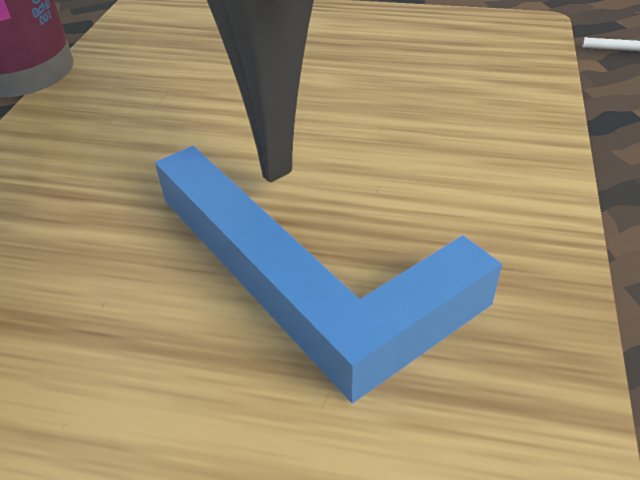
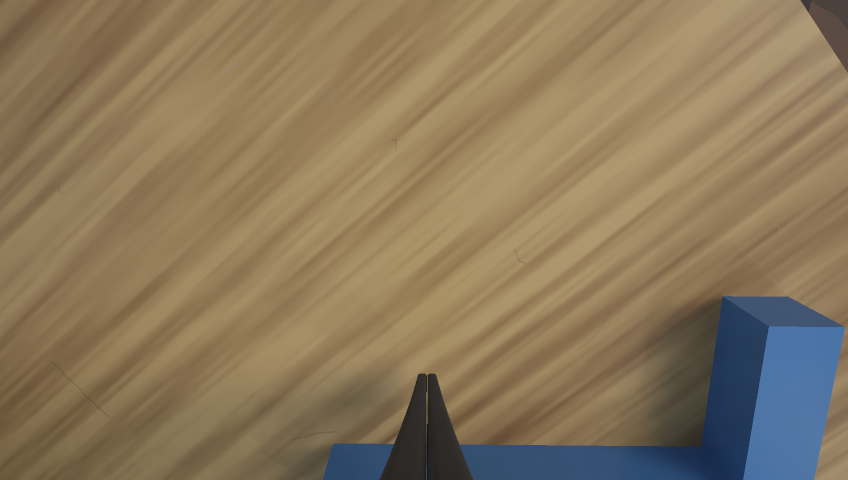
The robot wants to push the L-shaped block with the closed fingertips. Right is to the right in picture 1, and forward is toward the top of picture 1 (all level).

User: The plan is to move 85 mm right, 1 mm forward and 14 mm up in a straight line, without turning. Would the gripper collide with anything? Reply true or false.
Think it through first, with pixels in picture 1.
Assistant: Path of the gripper's tip: [277, 175] to [465, 145]
Height above the table: 11 mm to 25 mm
Nothing is in the way.
Answer: false
